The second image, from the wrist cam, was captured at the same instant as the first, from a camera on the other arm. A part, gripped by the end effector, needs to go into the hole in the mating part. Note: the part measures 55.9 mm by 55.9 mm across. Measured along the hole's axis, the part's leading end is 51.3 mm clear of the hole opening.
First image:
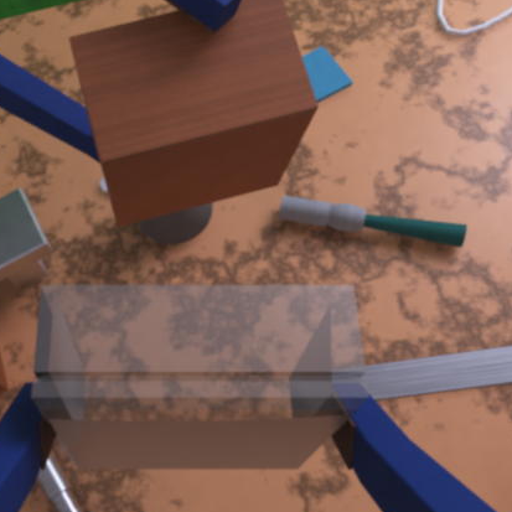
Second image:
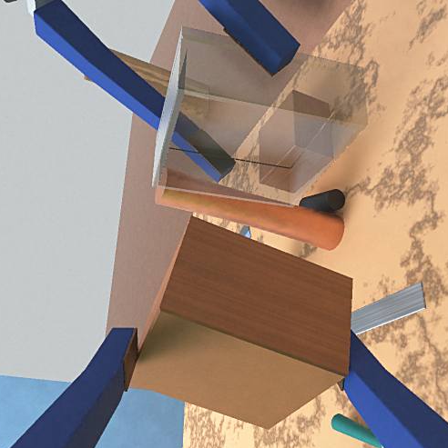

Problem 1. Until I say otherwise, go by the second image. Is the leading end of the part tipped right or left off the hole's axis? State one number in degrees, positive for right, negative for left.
9.6

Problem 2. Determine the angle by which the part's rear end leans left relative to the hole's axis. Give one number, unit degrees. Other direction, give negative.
9.6

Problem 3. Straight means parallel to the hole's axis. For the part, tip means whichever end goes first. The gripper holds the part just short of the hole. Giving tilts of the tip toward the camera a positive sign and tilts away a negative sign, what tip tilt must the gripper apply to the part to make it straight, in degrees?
+19.2°

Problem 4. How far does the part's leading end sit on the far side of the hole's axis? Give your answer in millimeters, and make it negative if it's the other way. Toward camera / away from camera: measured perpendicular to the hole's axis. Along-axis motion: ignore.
4.8

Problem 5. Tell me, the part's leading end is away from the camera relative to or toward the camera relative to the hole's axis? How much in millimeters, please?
away, 4.8 mm

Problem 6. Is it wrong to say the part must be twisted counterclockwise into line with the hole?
No

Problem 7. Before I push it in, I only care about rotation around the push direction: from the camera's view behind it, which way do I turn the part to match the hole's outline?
Counterclockwise

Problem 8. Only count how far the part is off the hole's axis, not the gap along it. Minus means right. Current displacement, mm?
0.8 mm

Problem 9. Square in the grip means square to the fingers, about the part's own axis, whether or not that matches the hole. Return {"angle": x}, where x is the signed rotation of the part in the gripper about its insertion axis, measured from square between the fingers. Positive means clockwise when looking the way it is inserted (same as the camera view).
{"angle": 17.6}

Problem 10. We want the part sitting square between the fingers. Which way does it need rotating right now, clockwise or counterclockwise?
It needs rotating counterclockwise, by 17.6°.

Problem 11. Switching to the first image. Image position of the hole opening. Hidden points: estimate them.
(191, 340)

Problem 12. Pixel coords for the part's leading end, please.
(204, 176)

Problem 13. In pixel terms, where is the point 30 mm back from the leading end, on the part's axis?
(177, 84)

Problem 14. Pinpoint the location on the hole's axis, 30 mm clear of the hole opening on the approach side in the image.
(189, 239)

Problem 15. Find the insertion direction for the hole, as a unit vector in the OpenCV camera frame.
[0.00, 0.91, -0.42]

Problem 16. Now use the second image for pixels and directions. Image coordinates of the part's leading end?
(243, 290)

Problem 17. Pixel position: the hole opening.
(247, 160)

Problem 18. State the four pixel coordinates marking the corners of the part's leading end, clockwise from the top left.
(193, 215), (350, 277), (280, 345), (156, 300)

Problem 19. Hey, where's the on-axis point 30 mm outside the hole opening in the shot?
(246, 230)

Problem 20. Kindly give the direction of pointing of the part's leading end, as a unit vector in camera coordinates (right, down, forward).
[0.20, -0.77, 0.61]

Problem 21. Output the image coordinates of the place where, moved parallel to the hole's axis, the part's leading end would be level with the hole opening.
(244, 166)

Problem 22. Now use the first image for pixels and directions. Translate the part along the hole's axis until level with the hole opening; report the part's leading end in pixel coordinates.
(209, 341)
